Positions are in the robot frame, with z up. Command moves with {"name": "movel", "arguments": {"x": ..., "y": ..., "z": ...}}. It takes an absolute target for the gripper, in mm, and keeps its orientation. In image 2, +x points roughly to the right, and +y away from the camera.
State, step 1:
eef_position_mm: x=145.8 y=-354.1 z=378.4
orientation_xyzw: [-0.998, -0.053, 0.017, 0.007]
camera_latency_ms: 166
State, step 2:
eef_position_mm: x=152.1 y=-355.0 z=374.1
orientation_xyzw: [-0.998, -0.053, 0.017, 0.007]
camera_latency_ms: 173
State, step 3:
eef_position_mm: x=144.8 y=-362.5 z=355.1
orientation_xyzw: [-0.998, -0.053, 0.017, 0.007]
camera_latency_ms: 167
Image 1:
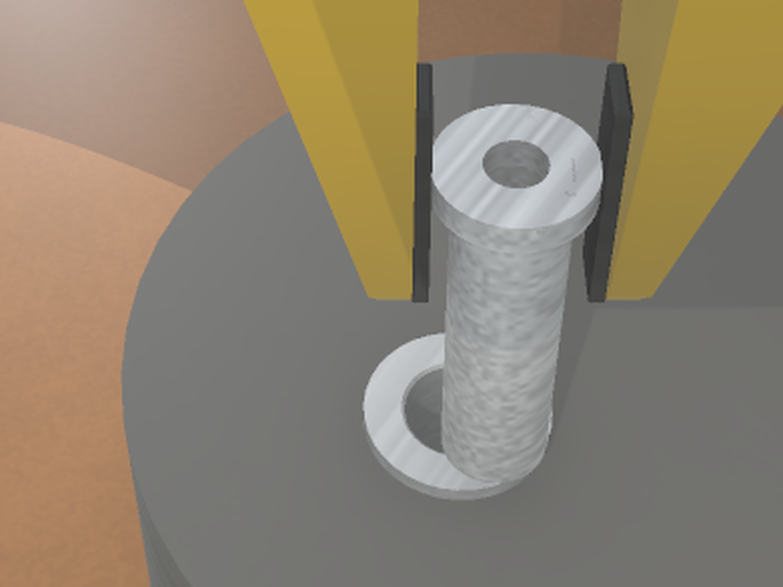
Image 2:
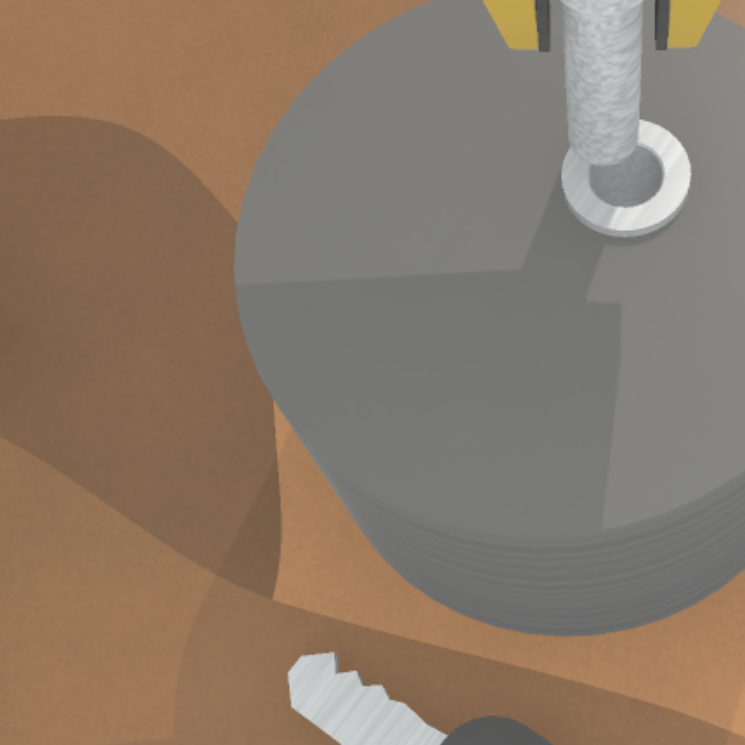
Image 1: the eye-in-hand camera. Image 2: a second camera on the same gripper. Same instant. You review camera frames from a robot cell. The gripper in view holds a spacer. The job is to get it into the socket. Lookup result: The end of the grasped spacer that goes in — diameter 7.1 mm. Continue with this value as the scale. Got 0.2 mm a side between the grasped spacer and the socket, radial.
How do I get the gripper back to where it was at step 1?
{"name": "movel", "arguments": {"x": 145.8, "y": -354.1, "z": 378.4}}
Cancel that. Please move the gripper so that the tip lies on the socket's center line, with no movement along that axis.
{"name": "movel", "arguments": {"x": 147.4, "y": -365.7, "z": 355.1}}
